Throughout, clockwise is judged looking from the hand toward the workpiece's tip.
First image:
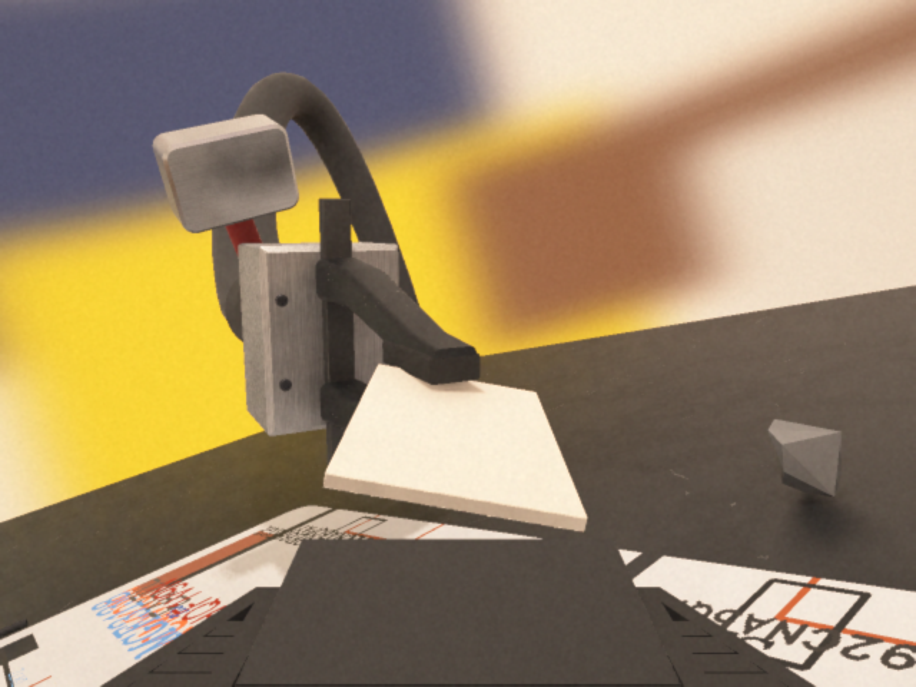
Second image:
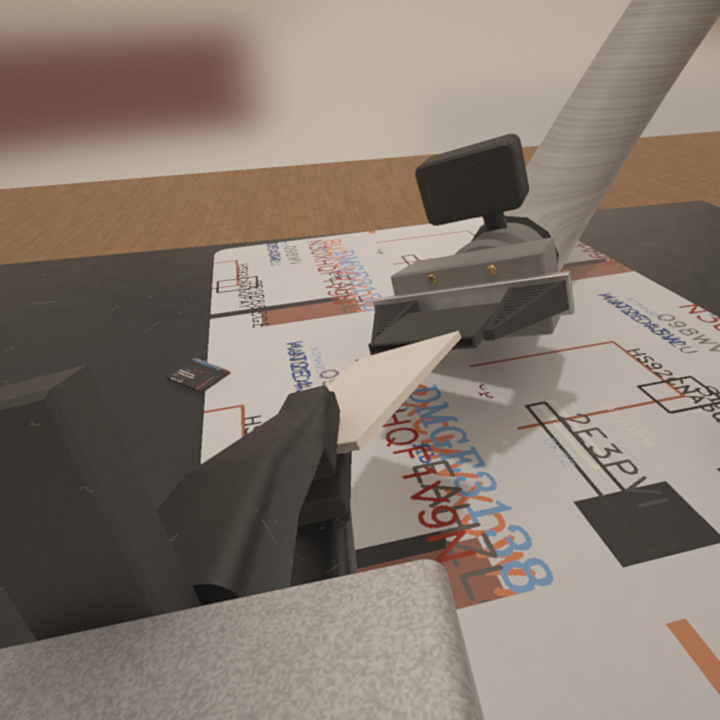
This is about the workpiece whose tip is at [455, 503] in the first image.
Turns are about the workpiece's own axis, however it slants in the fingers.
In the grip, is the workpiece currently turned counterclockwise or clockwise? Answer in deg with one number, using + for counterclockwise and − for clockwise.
10
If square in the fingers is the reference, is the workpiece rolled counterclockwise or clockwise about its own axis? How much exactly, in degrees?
counterclockwise, 10°
